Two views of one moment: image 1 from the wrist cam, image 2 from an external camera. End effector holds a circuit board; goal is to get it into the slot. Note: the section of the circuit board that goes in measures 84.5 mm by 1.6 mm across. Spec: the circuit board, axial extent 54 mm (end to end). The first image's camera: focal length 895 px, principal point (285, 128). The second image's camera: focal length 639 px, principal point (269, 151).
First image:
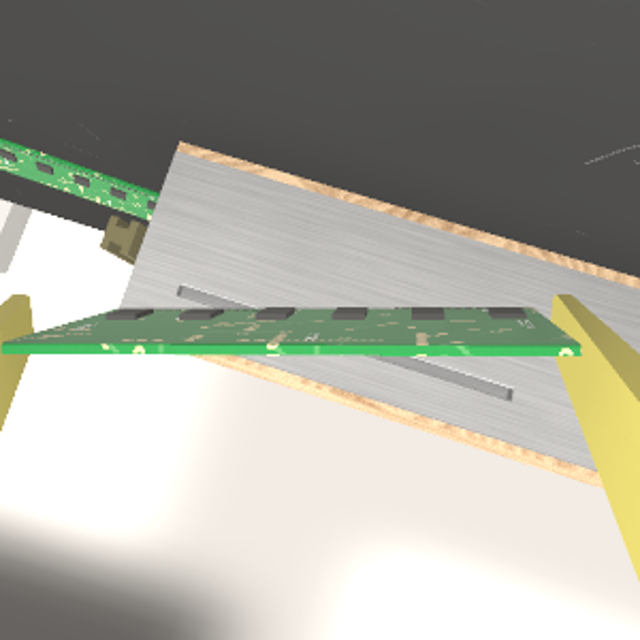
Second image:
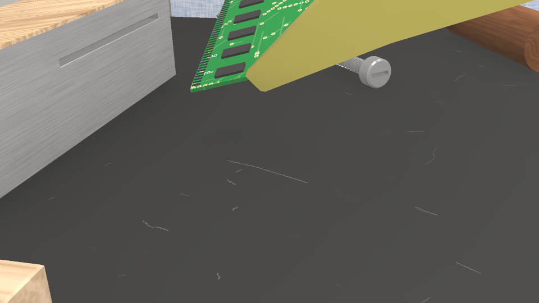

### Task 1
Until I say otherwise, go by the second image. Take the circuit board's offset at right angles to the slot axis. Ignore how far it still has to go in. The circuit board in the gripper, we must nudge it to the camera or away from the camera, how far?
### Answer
To the camera, 7 mm.
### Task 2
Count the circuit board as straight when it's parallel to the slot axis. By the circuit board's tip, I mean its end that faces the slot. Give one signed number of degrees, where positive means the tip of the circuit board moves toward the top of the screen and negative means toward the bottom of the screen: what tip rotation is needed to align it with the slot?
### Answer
15
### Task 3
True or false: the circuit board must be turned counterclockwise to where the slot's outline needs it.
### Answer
False
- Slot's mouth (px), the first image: (342, 341)
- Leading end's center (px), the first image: (318, 311)
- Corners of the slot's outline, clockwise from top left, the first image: (183, 285), (510, 387), (507, 399), (179, 296)
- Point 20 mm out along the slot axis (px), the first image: (346, 333)
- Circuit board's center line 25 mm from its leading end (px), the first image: (302, 326)
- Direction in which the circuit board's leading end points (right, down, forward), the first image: [0.15, 0.10, 0.98]
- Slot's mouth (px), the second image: (115, 36)
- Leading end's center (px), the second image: (212, 35)
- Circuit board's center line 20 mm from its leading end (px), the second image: (255, 24)
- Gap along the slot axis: 43 mm
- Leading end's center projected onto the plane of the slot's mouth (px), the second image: (123, 32)
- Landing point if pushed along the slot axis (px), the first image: (313, 333)
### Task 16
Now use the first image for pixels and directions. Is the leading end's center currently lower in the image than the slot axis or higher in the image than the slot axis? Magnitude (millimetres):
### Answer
2 mm higher
